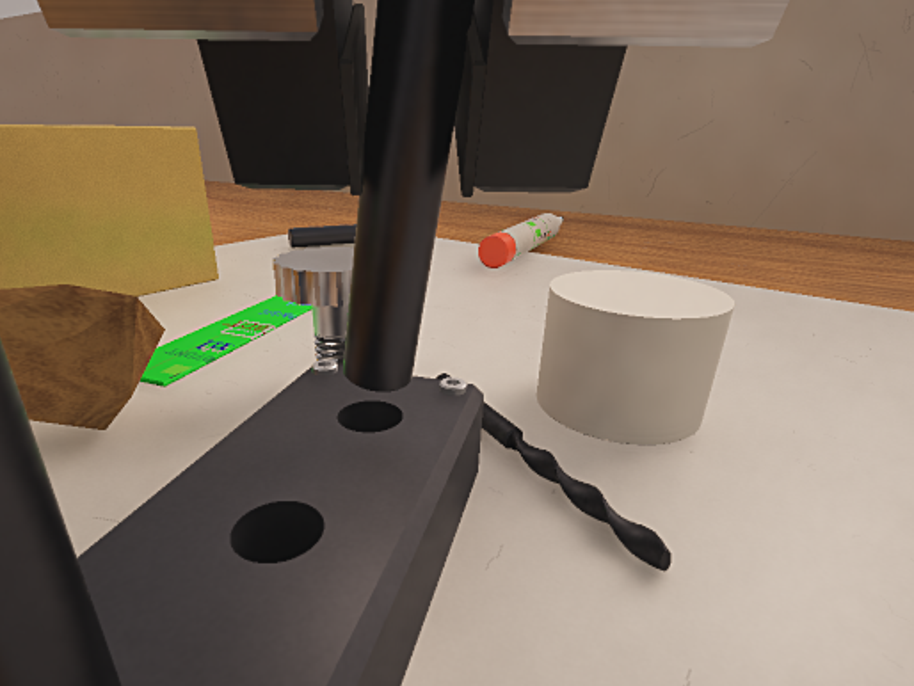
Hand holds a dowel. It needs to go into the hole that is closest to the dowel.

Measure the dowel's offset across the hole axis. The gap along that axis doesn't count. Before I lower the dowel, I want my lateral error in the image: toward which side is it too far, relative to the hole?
The right.

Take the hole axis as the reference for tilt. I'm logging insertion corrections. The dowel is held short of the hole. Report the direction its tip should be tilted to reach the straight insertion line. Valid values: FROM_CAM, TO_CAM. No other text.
TO_CAM

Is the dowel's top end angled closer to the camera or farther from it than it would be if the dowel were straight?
It's angled closer to the camera.

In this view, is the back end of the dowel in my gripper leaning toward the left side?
No

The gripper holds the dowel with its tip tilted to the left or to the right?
The tip is tilted to the left.

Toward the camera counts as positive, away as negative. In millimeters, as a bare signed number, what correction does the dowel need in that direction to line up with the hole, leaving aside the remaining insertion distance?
-3.2
